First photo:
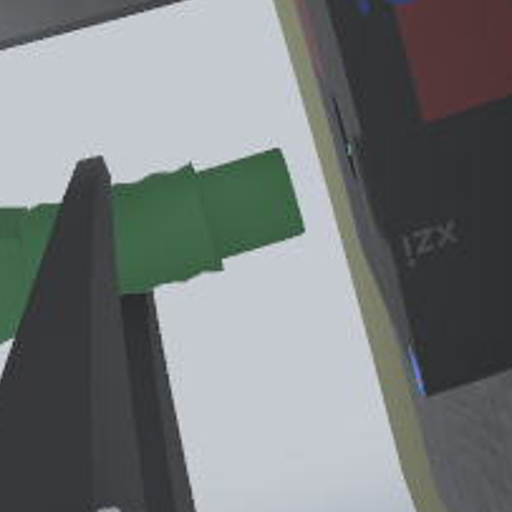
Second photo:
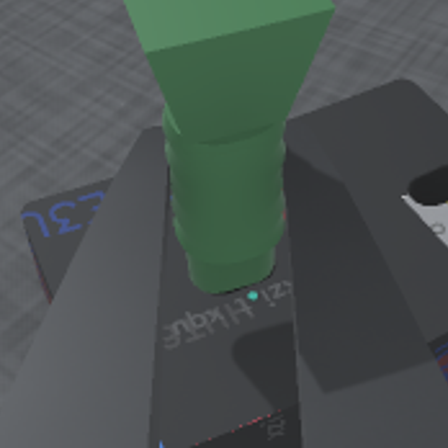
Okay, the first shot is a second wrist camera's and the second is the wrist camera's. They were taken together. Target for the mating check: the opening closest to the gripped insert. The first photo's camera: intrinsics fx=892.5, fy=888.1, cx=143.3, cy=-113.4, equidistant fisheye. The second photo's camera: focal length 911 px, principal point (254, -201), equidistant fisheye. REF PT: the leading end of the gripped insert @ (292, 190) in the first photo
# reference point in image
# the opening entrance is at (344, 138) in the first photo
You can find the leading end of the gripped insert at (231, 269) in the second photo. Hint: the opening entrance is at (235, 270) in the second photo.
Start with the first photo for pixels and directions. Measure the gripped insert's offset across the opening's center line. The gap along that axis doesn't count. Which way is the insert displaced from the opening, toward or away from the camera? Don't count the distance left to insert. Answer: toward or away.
toward
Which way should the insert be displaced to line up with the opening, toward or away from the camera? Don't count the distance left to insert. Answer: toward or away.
away
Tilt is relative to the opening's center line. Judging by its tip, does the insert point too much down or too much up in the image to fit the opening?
up
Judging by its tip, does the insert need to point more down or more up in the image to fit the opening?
down
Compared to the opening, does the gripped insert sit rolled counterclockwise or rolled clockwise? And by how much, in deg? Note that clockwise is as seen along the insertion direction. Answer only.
6 degrees clockwise
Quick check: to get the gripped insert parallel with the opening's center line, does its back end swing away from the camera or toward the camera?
away
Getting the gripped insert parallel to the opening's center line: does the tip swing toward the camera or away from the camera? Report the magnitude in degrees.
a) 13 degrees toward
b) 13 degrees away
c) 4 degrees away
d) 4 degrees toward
d
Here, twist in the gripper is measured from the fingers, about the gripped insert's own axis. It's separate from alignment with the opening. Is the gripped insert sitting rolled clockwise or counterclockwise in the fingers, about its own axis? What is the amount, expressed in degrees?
18 degrees counterclockwise
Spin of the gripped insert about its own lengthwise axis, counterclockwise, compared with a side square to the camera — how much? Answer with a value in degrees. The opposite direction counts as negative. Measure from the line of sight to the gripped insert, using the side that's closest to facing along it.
-24
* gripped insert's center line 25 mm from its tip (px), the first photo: (153, 232)
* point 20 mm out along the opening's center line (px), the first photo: (238, 169)
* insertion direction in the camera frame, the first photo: [0.96, -0.28, -0.07]
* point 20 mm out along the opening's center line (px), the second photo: (231, 207)
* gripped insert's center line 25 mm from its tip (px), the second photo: (227, 189)
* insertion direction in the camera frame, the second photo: [0.03, 0.93, 0.36]
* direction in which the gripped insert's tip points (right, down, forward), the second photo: [0.01, 0.90, 0.43]
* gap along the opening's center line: 0.012 m
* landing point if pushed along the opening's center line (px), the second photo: (234, 304)
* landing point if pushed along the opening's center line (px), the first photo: (356, 171)
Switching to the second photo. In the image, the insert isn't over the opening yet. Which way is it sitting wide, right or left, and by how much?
Left, 1 mm
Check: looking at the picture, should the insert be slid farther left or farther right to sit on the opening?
Farther right
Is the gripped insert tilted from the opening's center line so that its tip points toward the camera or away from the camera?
away
